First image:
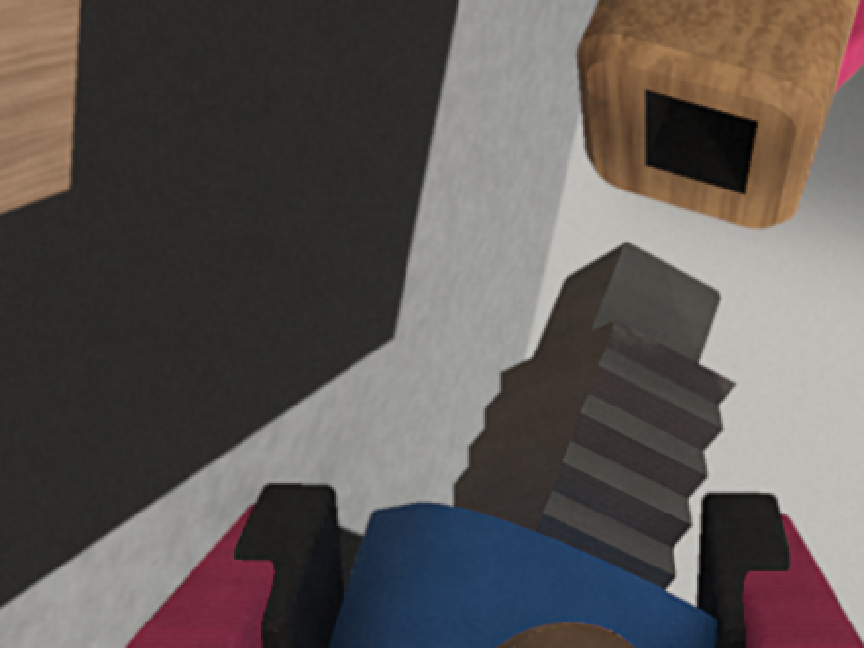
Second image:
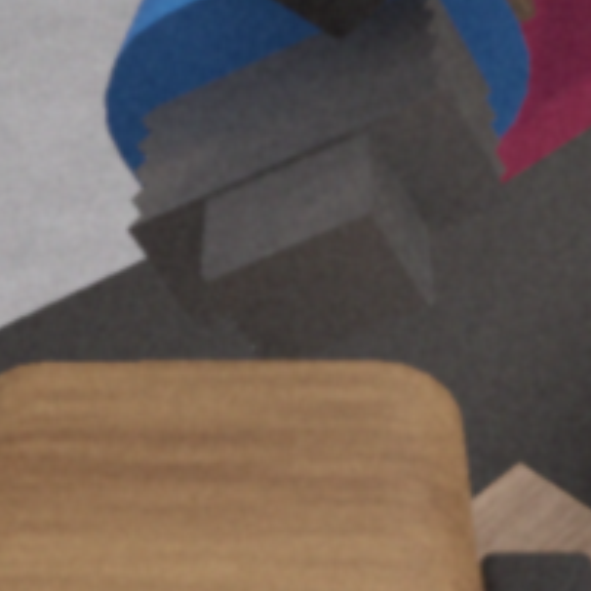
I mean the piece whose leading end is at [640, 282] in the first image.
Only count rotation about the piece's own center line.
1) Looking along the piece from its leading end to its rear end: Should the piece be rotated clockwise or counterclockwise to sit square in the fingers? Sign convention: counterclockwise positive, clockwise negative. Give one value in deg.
-25
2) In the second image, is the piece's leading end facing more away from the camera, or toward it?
toward
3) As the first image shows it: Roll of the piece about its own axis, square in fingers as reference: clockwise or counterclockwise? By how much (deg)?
clockwise, 25°
